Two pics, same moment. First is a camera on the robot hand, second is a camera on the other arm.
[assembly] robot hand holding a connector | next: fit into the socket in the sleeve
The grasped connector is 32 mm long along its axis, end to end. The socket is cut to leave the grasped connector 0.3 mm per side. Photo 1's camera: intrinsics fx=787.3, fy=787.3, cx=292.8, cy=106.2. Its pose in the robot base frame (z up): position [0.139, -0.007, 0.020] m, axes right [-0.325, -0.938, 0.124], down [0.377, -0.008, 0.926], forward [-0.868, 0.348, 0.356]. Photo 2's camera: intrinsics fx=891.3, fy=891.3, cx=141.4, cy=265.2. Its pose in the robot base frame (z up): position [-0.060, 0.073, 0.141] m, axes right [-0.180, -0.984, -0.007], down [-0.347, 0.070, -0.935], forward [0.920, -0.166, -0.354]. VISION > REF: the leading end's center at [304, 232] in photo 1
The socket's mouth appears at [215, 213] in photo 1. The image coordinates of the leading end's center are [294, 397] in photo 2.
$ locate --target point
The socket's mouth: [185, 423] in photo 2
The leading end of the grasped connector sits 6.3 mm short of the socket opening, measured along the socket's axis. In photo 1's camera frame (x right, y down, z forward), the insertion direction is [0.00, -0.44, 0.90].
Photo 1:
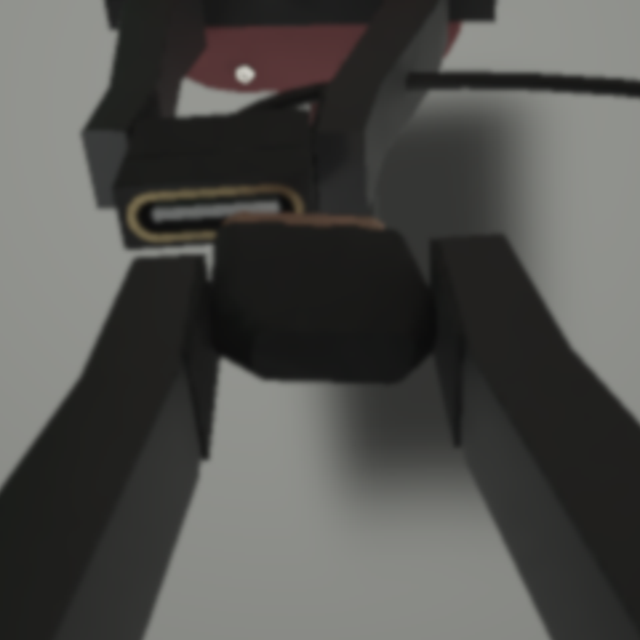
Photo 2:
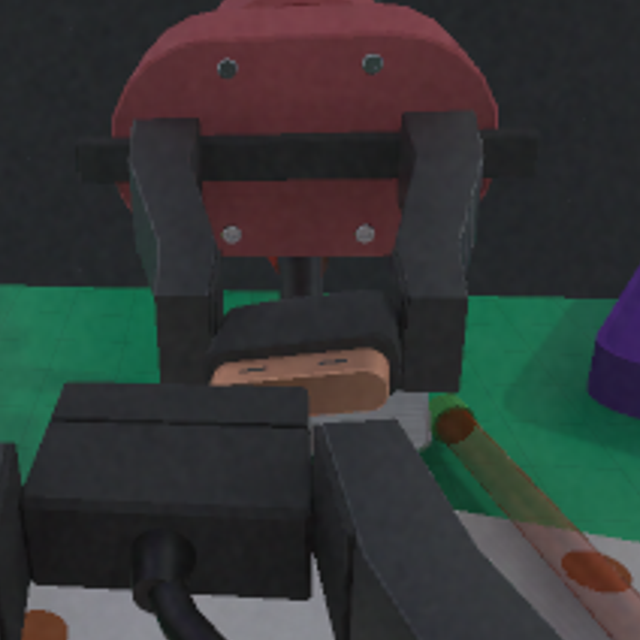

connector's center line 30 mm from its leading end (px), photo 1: [331, 349]
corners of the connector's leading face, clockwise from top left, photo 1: [224, 209], [386, 217], [381, 254], [221, 246]
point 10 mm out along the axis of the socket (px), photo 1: [209, 251]
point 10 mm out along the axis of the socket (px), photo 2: [192, 381]
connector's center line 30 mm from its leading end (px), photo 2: [310, 318]
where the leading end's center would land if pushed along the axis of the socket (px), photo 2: [294, 425]
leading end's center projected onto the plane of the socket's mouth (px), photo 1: [303, 209]
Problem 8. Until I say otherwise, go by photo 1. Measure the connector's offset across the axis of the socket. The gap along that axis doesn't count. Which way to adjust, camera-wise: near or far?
Far.
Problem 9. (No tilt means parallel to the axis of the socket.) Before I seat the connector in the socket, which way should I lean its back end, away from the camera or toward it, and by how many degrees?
Away from the camera, by 9 degrees.
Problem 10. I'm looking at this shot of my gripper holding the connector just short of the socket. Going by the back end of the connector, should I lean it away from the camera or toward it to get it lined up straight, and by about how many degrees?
Away from the camera, 9°
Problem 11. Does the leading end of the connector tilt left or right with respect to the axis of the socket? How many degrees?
left, 4 deg
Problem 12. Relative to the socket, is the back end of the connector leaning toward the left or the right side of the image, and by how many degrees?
Toward the right side, 4 degrees
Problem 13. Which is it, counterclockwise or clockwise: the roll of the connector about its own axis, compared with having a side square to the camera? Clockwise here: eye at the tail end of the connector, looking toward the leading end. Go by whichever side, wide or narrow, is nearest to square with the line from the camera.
clockwise
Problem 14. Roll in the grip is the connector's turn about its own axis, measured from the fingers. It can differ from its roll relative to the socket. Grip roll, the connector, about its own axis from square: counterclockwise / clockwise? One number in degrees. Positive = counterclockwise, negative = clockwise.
-10
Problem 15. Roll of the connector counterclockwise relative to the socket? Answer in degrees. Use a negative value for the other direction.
-10
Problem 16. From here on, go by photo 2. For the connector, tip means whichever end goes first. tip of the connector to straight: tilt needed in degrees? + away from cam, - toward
+8°
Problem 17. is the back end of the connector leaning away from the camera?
yes
